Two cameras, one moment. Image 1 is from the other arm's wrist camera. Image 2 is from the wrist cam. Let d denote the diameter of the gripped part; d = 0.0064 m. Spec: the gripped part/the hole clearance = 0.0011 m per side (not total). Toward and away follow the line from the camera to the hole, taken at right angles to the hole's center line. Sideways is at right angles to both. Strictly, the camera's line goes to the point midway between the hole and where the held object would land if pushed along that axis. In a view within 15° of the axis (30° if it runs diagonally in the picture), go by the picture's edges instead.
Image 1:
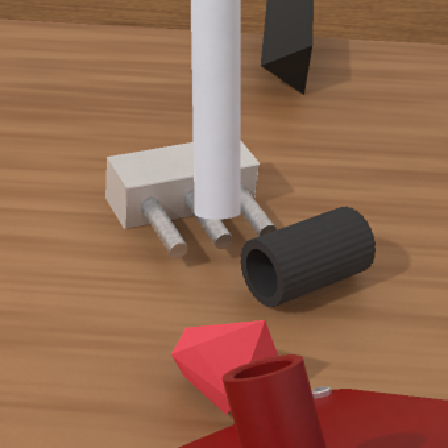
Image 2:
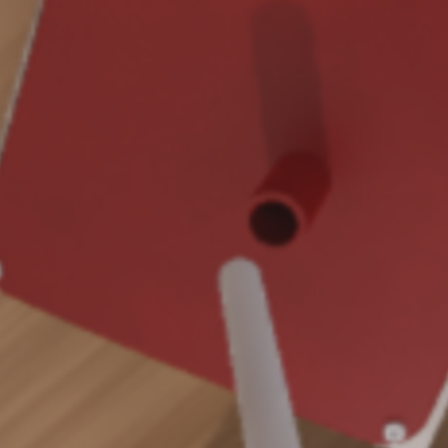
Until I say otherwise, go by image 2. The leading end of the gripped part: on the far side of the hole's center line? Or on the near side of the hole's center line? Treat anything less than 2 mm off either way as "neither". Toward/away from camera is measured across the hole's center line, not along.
neither
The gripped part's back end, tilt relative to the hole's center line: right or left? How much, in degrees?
right, 16 degrees
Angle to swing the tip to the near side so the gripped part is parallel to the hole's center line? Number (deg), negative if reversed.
10
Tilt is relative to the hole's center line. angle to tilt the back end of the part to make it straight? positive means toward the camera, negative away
-10°
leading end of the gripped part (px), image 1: (217, 212)
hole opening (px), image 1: (262, 367)
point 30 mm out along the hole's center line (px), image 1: (207, 164)
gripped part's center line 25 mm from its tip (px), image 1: (215, 29)
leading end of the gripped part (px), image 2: (239, 277)
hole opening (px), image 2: (272, 223)
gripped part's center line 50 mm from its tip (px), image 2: (269, 431)
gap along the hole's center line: 23.1 mm
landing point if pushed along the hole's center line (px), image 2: (272, 226)
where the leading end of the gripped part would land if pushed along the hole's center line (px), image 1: (259, 368)
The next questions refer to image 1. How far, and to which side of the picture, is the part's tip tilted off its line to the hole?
14° to the left
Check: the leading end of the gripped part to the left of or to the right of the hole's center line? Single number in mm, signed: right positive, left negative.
-0.3
